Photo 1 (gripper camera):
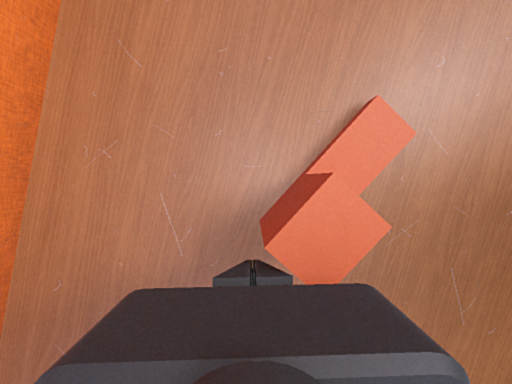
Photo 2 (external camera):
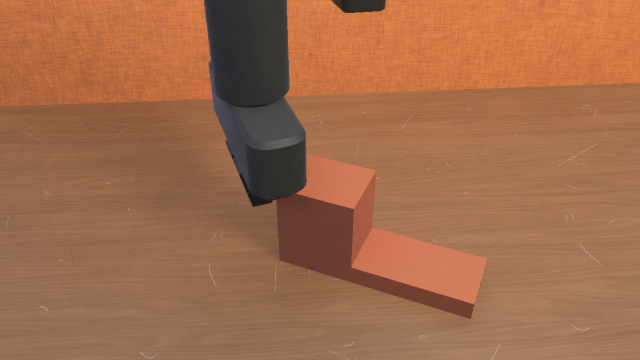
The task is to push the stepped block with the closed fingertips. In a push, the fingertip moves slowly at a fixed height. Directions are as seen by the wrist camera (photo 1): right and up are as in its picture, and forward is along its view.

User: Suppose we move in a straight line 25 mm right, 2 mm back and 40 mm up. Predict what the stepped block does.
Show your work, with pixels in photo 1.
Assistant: The push goes from (252, 268) to (284, 219).
In photo 1, it goes mostly up.
The center of mass is at (322, 203).
The push's line passes left of the center of mass.
Pushing up, left of the center of mass, turns it clockwise.
Answer: It slides, and turns clockwise by about 10° (seen from above).

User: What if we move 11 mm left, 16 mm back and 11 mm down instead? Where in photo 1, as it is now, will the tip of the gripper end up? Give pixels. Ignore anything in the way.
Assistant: (237, 292)

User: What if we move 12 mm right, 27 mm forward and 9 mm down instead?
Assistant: (265, 267)

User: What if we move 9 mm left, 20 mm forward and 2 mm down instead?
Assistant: (243, 262)

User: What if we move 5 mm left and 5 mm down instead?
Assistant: (246, 275)
